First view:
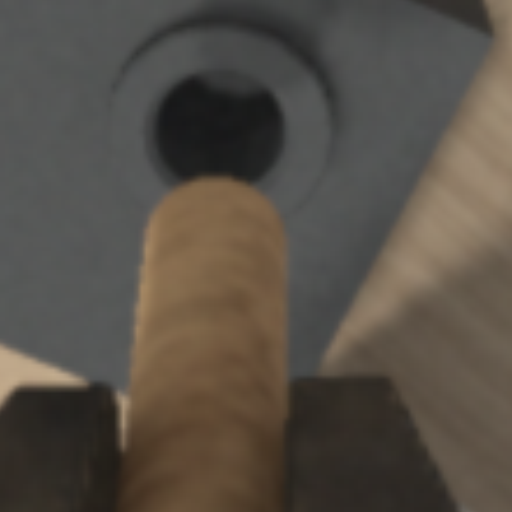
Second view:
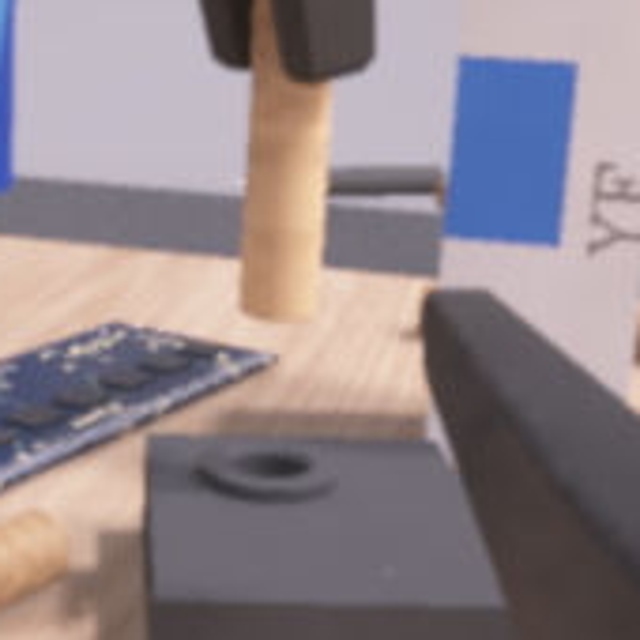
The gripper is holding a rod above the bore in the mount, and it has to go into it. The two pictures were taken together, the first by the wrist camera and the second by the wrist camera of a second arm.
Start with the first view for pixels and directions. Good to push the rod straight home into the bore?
Yes. It's lined up and straight, so slide it straight in.
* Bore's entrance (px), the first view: (219, 135)
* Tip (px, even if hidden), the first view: (216, 239)
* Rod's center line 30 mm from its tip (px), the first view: (205, 438)
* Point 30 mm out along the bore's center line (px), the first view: (212, 294)
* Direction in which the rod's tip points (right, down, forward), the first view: [0.02, -0.45, 0.89]
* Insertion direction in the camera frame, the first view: [0.01, -0.44, 0.90]
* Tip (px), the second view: (276, 313)
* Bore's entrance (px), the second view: (268, 461)
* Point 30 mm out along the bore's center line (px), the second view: (280, 243)
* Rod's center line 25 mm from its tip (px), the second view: (288, 123)
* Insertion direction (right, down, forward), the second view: [-0.04, 0.97, 0.22]
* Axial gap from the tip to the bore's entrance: 20.5 mm
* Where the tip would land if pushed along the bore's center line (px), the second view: (268, 461)
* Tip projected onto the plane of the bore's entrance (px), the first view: (220, 135)
